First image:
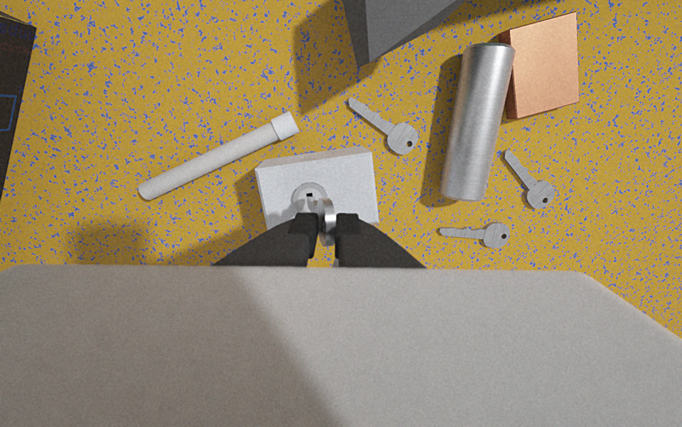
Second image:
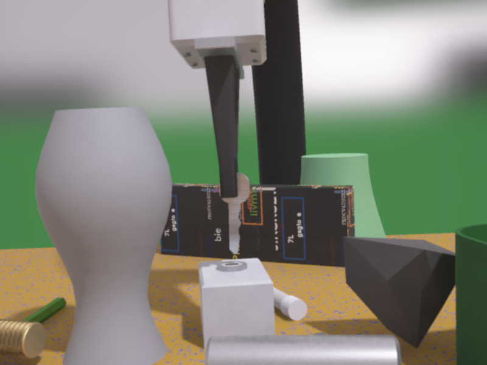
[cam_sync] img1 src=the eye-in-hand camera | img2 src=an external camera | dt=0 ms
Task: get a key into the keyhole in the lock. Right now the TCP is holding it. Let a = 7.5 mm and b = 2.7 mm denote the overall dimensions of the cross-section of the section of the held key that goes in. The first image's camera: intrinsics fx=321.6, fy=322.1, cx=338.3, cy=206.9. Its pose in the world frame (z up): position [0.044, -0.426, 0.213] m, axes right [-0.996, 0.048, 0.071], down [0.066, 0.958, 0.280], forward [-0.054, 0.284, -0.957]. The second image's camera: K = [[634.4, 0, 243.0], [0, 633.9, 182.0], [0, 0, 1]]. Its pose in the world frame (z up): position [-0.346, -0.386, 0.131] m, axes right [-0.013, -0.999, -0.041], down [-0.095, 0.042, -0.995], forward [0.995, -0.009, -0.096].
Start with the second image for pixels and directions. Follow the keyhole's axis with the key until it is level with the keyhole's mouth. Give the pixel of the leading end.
[236, 264]

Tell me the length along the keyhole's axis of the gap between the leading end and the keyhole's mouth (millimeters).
7.2 mm

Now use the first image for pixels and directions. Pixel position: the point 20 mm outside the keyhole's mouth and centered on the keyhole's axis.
[309, 210]

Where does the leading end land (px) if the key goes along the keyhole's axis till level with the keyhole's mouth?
[309, 195]

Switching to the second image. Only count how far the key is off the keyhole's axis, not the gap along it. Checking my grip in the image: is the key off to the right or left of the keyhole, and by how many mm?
Right, 2.7 mm

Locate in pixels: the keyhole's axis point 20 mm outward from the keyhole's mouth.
[230, 233]

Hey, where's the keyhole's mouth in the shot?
[231, 264]

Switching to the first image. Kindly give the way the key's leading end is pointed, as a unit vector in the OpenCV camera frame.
[-0.24, -0.24, 0.94]

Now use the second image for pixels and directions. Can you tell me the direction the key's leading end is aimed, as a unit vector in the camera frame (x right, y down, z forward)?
[0.01, 0.96, 0.27]

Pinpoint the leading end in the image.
[235, 252]

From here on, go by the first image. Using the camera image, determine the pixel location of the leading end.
[309, 198]

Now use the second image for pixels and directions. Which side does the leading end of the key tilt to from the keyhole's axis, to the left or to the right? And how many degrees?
Left, 1°

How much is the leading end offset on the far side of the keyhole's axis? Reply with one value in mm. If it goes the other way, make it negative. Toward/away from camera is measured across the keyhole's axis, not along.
+0.1

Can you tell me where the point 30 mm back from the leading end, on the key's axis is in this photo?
[234, 207]

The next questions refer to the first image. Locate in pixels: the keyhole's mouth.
[310, 200]

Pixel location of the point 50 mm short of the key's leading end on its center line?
[329, 227]

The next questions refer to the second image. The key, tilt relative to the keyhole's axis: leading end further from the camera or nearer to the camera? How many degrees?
Further, 10°

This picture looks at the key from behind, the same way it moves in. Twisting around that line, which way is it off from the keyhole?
Clockwise.

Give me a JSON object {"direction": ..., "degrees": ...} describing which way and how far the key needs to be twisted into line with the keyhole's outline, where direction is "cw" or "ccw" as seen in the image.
{"direction": "ccw", "degrees": 8}

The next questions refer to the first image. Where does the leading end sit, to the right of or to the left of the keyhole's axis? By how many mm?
Left, 0.3 mm

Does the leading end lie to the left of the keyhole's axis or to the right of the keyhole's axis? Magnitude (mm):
Left, 0.3 mm
